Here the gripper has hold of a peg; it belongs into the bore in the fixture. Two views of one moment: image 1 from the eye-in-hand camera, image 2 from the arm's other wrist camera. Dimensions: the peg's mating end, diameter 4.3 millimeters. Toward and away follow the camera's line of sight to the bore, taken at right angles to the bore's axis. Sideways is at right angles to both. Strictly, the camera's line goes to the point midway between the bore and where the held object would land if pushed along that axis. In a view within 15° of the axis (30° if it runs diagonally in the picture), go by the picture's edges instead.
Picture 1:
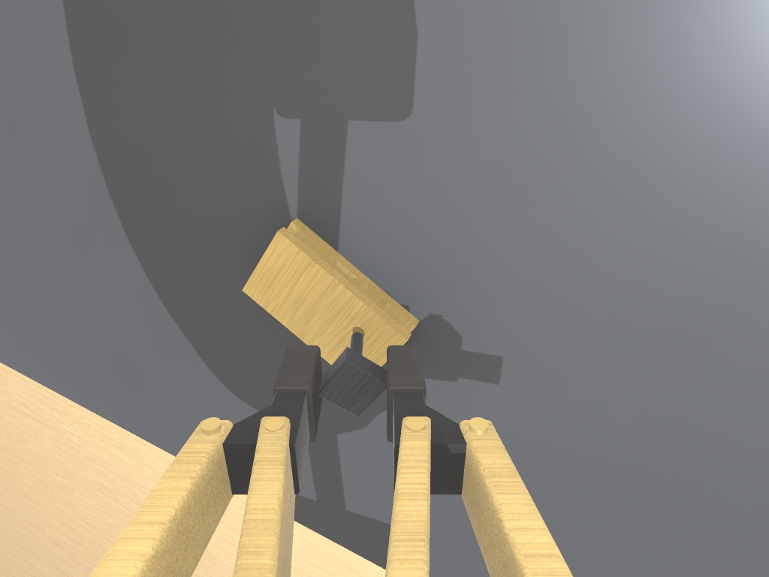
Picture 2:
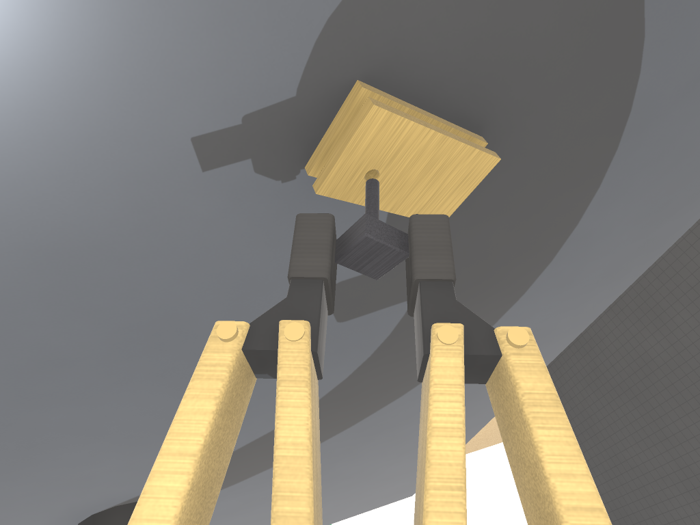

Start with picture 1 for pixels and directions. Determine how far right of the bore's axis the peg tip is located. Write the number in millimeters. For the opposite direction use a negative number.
+0.7
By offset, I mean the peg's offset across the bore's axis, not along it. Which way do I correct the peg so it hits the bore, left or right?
left
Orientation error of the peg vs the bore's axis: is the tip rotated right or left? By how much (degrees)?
17.0 deg left
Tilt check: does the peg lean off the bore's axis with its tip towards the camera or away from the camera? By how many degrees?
13.0 deg away
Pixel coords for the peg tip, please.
x=357, y=337
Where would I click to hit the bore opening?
x=358, y=332
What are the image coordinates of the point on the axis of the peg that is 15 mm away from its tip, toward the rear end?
x=355, y=362
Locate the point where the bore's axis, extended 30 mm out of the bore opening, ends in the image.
x=318, y=384
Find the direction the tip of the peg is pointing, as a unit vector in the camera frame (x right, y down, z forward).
[0.00, -0.45, 0.89]
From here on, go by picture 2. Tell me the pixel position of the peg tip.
x=372, y=183
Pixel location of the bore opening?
x=372, y=175
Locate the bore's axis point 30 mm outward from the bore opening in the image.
x=410, y=245
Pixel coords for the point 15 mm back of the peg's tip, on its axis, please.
x=372, y=220
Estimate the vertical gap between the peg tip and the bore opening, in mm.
3.1
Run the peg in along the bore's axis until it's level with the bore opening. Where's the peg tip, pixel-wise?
x=369, y=177
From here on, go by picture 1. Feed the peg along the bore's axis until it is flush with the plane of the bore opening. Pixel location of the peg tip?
x=360, y=332
